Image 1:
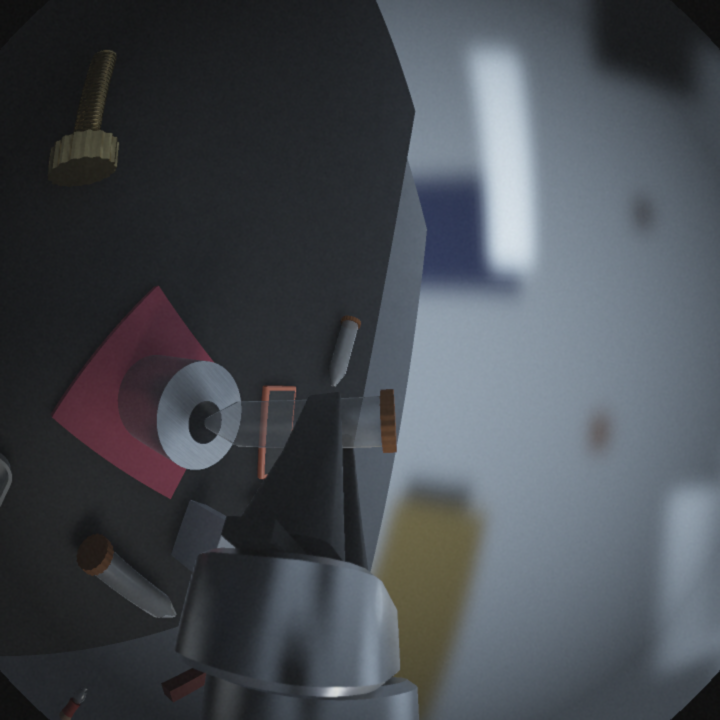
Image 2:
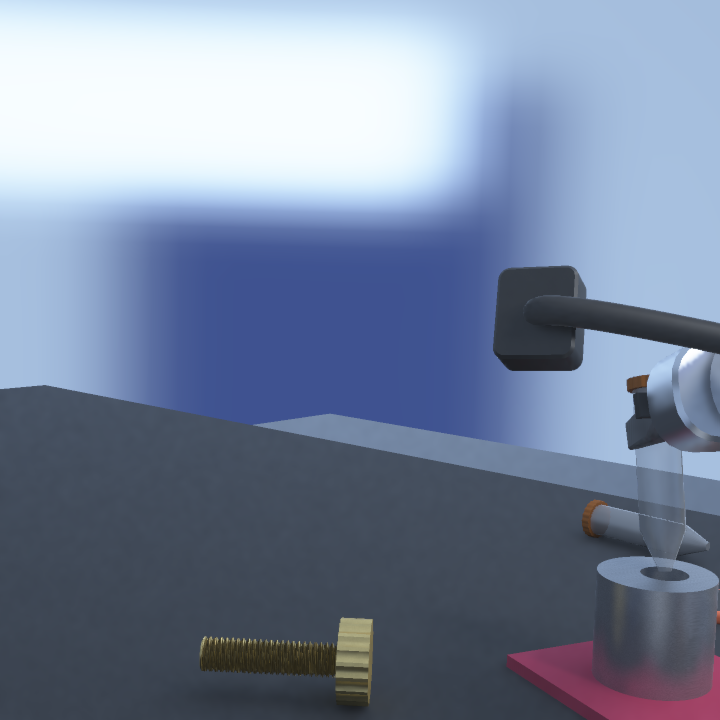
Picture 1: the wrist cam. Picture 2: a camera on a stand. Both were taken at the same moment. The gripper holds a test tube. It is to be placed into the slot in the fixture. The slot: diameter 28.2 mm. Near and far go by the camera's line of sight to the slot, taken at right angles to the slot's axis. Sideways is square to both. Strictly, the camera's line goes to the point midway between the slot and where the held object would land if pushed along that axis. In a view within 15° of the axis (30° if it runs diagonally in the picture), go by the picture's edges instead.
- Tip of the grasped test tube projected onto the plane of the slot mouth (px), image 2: [664, 573]
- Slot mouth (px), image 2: [664, 573]
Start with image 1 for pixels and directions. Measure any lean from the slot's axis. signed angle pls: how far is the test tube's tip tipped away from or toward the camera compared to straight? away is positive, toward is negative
-11°
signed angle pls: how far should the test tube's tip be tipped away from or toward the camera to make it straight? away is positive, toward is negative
+11°
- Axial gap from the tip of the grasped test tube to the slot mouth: 1.2 mm
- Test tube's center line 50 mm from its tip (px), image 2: [660, 486]
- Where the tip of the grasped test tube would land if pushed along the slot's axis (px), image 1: [206, 422]
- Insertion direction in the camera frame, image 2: [-0.03, 0.99, 0.11]
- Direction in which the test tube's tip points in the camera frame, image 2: [0.00, 0.98, -0.20]
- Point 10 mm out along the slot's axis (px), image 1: [215, 426]
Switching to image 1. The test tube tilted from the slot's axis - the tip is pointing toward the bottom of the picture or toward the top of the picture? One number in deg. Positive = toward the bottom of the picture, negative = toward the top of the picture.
13
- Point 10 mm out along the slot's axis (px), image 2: [665, 557]
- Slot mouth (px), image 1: [205, 422]
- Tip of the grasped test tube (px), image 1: [207, 423]
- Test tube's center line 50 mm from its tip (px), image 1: [277, 424]
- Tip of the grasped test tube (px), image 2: [665, 571]
